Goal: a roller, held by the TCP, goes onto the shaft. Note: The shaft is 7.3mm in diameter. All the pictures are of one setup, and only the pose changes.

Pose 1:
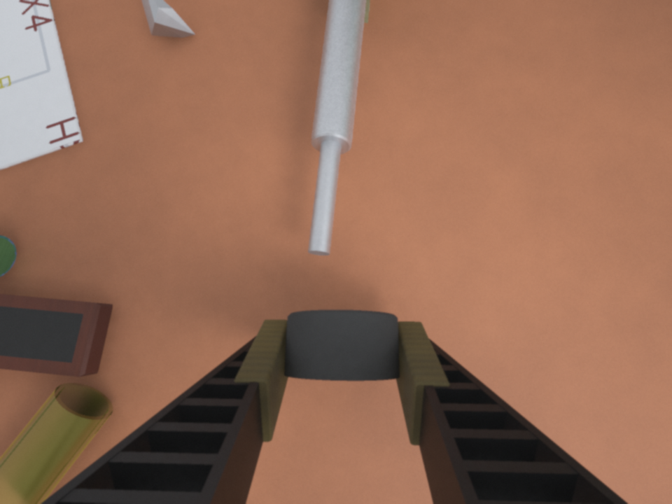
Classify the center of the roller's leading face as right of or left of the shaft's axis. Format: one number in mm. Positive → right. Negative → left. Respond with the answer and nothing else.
10
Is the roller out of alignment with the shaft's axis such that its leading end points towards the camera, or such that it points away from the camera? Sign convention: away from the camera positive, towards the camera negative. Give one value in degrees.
4
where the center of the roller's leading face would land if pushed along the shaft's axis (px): (348, 256)
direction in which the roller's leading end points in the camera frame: [0.02, -0.96, 0.27]

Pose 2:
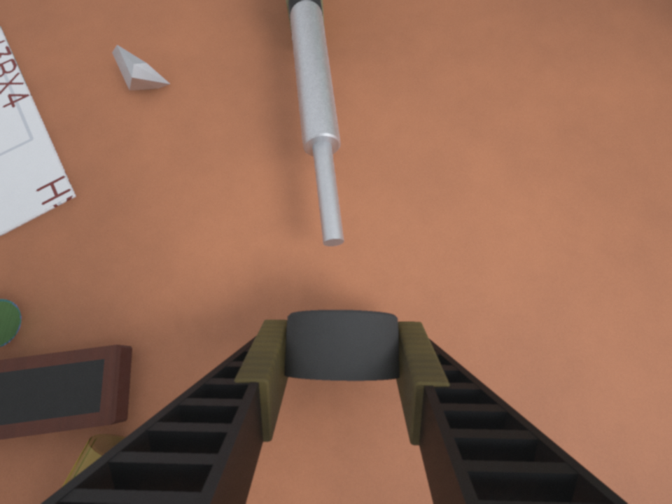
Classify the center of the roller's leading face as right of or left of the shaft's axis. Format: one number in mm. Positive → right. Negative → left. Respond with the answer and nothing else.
0
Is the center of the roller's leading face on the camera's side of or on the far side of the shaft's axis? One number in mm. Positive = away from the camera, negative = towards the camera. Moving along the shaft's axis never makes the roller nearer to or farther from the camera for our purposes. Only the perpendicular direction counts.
0
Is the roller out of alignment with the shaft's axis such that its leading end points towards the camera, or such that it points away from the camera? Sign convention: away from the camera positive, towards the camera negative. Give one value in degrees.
-3
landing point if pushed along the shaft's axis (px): (333, 242)
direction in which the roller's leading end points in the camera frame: [0.02, -0.96, 0.27]

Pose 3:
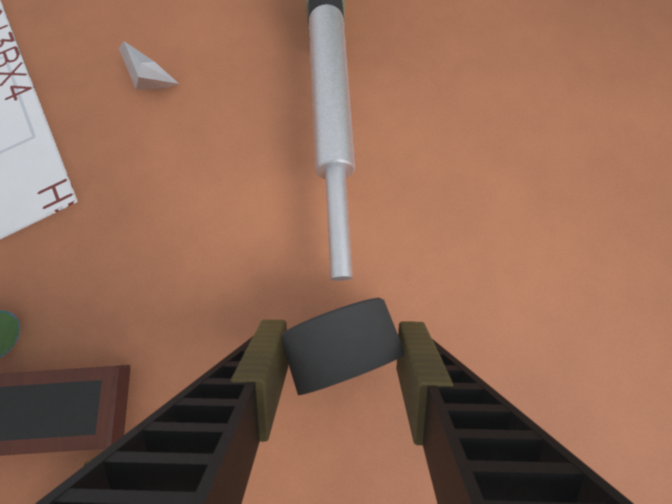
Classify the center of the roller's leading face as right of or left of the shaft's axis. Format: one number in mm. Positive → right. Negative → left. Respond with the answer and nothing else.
-4
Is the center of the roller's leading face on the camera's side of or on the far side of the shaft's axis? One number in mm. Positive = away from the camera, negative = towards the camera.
1
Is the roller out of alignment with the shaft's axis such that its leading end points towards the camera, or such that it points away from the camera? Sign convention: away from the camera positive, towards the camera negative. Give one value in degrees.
1
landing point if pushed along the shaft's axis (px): (330, 279)
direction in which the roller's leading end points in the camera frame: [-0.34, -0.90, 0.27]

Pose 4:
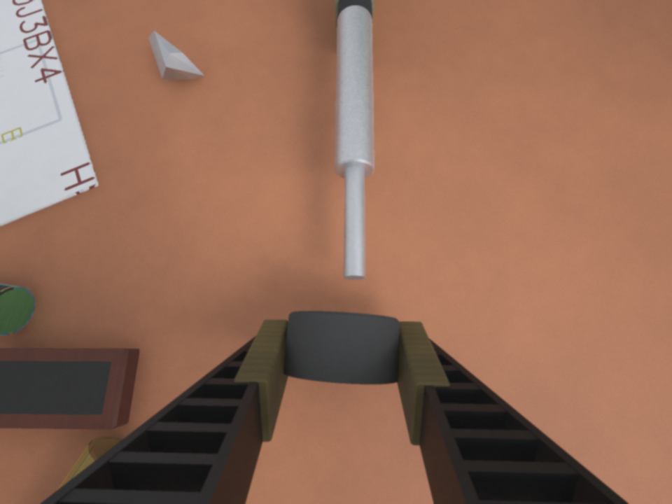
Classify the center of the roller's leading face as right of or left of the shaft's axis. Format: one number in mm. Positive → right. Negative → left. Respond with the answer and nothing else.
-3
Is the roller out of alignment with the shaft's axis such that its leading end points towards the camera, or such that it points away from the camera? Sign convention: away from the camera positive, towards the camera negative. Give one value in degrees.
-2
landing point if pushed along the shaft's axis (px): (344, 277)
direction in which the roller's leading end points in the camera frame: [0.06, -0.97, 0.25]

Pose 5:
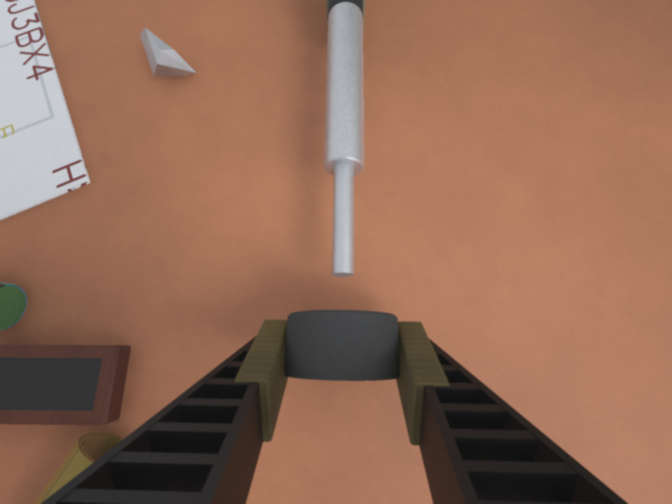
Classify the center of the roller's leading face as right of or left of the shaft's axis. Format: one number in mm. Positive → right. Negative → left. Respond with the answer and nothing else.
0
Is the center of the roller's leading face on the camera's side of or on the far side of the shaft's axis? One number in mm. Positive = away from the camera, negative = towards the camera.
0
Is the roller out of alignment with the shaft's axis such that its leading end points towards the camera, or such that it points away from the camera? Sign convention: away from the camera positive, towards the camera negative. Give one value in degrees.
0
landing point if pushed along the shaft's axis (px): (342, 274)
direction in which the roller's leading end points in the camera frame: [0.02, -0.96, 0.27]

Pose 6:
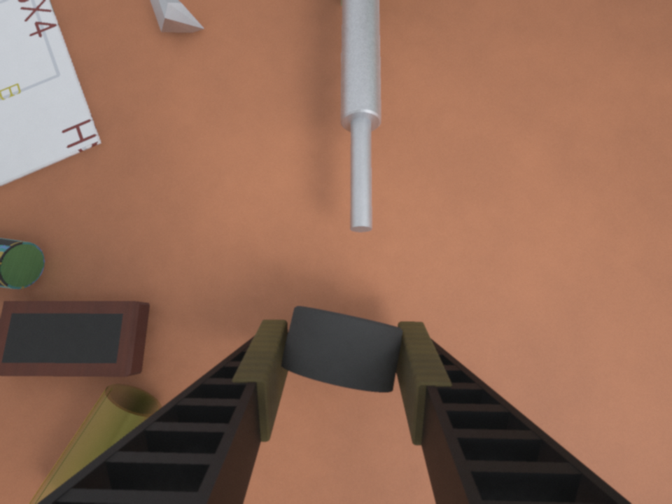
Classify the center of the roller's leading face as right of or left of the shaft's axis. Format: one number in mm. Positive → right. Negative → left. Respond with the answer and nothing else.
-4
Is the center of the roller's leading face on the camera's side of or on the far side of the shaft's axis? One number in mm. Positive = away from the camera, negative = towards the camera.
1
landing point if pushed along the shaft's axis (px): (348, 230)
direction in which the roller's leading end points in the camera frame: [0.21, -0.96, 0.21]

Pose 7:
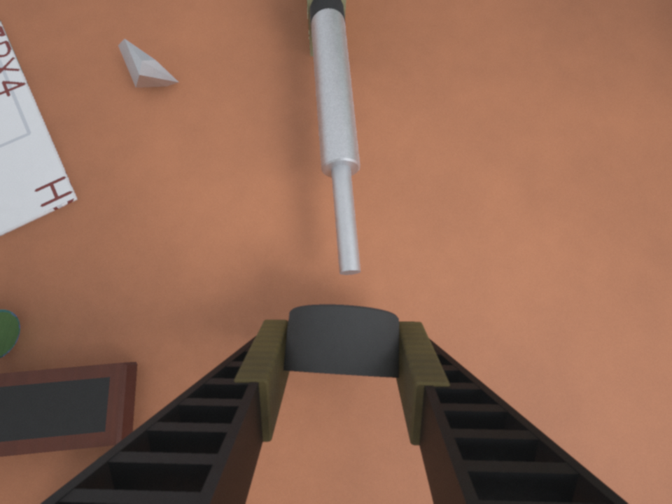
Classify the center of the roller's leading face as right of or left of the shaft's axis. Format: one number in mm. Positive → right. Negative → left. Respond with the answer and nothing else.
-3
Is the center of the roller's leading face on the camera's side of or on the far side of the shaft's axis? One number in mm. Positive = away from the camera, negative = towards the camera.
-3
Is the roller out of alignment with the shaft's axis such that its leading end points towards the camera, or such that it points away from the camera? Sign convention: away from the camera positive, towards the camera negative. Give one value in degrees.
4
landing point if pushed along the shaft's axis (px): (340, 271)
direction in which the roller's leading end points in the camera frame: [0.06, -0.94, 0.33]

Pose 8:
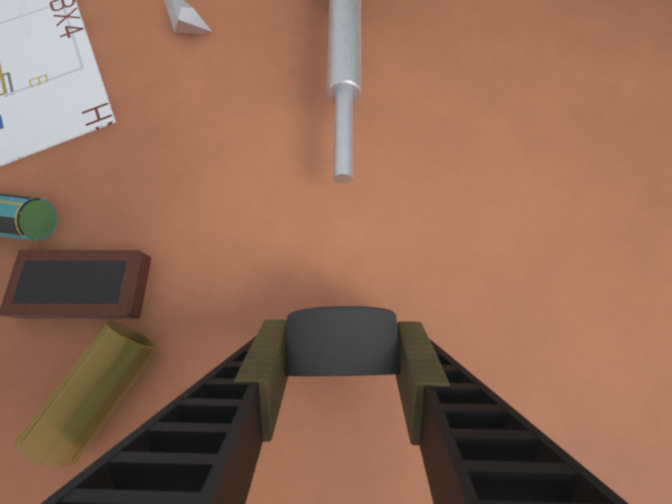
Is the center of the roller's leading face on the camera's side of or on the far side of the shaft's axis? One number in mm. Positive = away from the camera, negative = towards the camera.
-2
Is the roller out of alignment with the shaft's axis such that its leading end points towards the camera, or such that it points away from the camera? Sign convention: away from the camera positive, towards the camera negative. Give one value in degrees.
0
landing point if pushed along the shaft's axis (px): (342, 175)
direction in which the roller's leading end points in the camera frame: [-0.02, -0.95, 0.32]
